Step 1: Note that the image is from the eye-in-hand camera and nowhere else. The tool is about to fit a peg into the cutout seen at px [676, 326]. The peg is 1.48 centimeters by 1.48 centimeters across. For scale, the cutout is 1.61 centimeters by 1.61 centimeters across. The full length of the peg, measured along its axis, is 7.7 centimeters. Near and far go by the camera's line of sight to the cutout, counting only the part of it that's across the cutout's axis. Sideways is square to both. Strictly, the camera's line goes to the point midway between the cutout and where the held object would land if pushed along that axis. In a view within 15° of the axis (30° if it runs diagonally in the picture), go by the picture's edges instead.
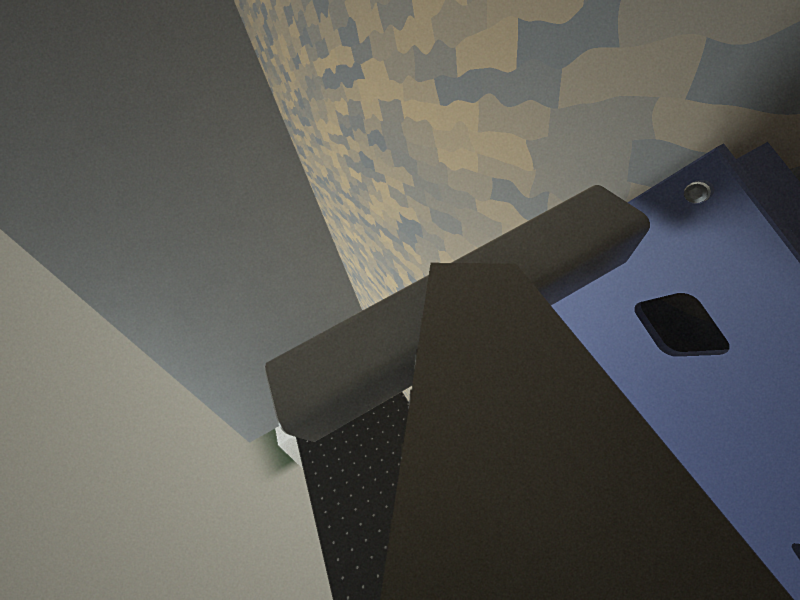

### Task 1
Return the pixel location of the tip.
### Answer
(609, 224)
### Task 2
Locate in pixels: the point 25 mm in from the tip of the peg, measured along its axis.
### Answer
(513, 278)
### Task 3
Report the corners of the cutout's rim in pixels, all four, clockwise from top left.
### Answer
(629, 304), (691, 289), (737, 354), (664, 357)
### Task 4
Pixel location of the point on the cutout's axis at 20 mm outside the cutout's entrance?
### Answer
(618, 367)
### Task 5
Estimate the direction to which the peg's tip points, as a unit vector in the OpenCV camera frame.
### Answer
[0.87, -0.48, 0.09]
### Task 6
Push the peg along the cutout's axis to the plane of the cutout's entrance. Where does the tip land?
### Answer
(641, 207)
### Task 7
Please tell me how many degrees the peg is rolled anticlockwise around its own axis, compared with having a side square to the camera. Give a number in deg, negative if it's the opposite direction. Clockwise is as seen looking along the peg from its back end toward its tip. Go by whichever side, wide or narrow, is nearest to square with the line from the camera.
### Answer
26
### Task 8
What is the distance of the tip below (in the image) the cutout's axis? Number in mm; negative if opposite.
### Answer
-26.4
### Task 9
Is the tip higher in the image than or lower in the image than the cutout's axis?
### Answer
Higher
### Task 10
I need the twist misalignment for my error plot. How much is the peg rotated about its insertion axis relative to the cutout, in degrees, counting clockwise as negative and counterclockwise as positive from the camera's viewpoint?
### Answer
25°
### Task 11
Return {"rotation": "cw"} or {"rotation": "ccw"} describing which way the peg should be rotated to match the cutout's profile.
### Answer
{"rotation": "cw"}
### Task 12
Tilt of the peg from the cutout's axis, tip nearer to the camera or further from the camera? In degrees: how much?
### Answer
Nearer, 8°
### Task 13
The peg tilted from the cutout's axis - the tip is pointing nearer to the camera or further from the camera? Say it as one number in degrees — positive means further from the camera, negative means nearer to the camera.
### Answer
-8
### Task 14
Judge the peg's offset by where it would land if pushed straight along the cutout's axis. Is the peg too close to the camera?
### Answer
Yes.
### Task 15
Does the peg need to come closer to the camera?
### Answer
No.
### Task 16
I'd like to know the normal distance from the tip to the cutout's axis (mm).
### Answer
30.7 mm
